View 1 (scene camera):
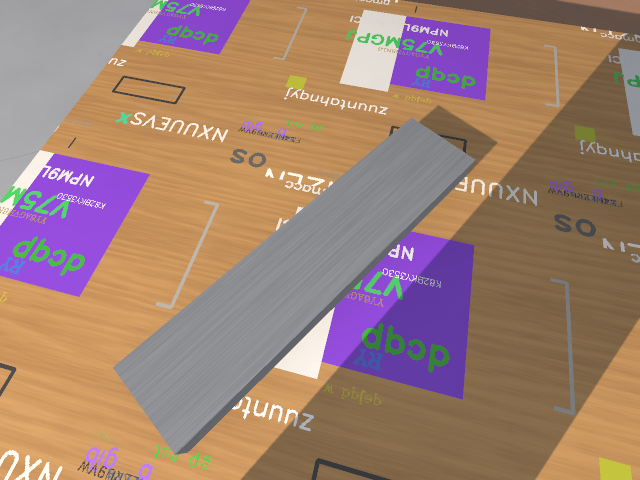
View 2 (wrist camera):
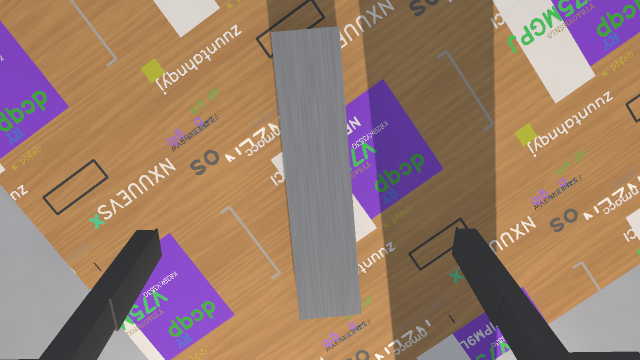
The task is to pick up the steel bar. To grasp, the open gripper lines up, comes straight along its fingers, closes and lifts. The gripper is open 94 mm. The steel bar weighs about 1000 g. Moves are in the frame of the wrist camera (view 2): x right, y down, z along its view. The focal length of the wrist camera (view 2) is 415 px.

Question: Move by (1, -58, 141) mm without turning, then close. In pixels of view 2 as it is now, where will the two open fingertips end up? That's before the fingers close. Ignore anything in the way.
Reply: (244, 122) and (386, 122)

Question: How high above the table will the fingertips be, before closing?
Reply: 15 mm

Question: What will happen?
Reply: It slips out of the fingers as they lift.

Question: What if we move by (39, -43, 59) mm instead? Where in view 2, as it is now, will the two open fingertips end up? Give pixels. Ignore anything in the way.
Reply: (293, 130) and (495, 130)

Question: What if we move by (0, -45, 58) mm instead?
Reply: (208, 124) and (413, 125)
